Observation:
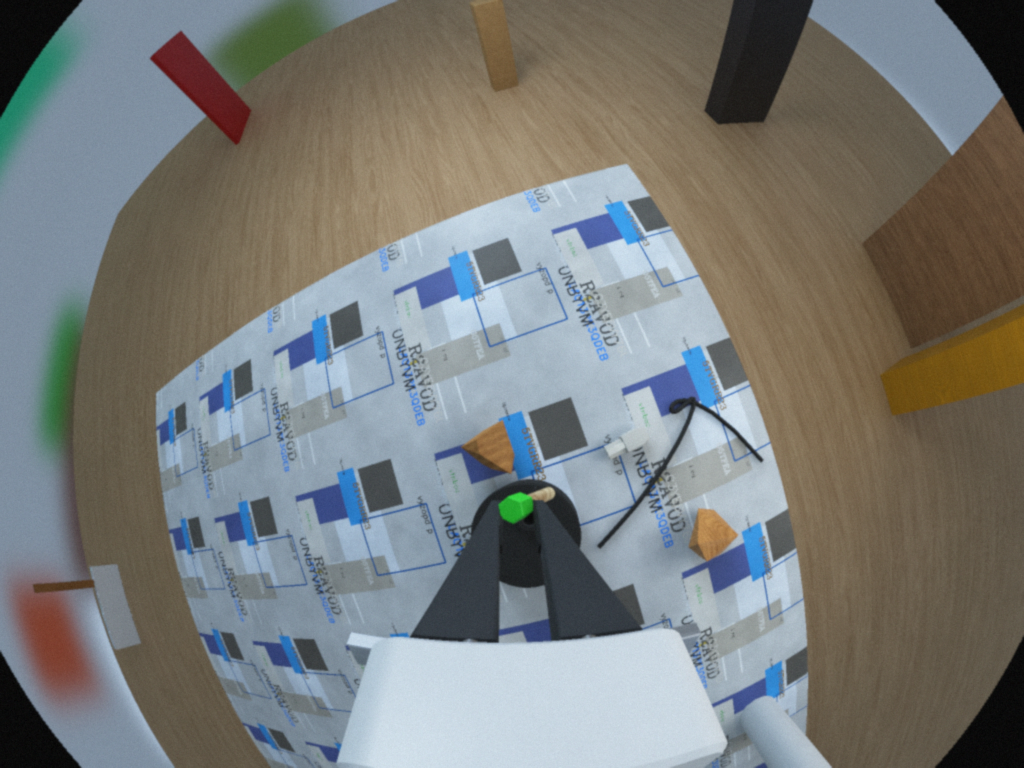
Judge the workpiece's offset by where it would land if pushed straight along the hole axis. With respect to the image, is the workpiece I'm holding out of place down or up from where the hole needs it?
up
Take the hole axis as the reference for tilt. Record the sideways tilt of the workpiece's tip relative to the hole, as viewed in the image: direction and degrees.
Right, 12°
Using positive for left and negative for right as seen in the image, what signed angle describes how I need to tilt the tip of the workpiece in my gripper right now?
12°
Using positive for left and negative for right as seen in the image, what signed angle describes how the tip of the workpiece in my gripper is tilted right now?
-12°
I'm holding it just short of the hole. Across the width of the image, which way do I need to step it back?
To the left.
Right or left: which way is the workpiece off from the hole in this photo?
It's off to the right.
